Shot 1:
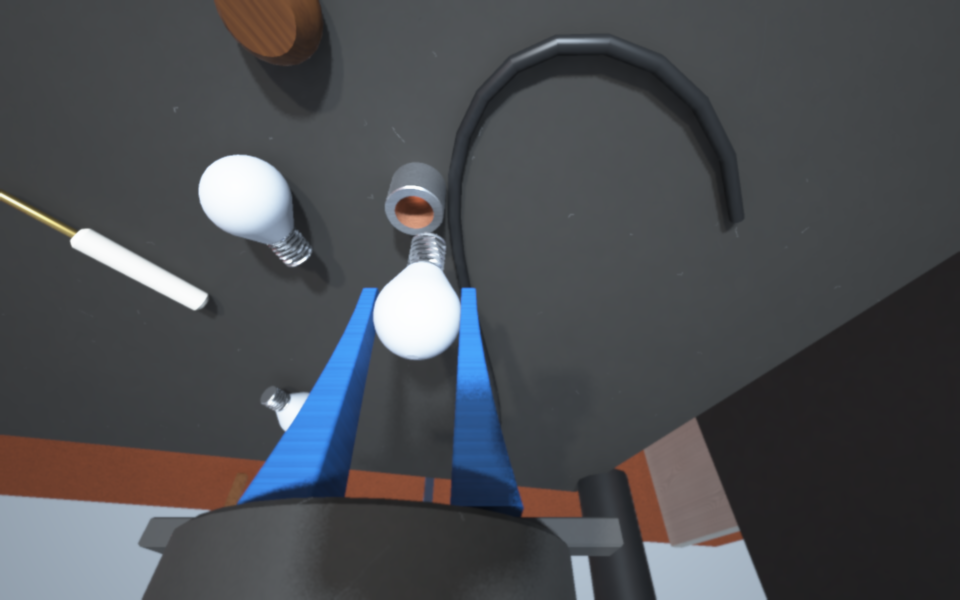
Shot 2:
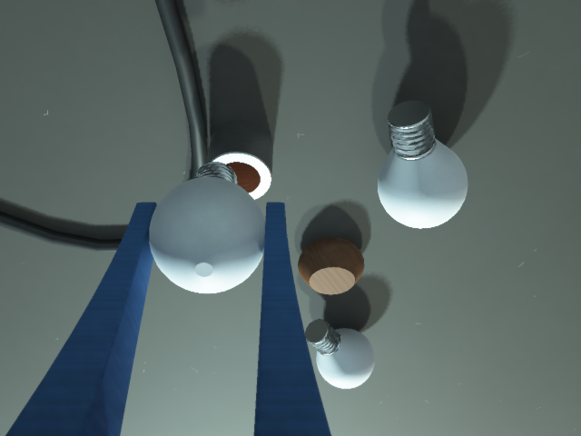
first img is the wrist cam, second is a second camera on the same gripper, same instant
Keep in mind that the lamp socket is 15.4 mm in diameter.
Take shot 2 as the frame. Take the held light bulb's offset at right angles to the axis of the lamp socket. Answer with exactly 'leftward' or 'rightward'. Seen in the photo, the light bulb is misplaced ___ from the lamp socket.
leftward

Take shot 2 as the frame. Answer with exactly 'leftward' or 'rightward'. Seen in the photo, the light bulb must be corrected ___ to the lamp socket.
rightward

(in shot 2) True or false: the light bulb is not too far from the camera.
True

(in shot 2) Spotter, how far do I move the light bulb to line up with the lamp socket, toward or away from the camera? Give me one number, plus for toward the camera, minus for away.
-6.5 mm

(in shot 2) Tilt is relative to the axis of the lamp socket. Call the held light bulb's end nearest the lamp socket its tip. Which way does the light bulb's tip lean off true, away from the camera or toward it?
Away

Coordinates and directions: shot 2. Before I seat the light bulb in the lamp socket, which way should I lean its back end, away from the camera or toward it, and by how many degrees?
Away from the camera, by 15 degrees.

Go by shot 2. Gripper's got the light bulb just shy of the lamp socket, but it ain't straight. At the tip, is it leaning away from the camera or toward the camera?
Away
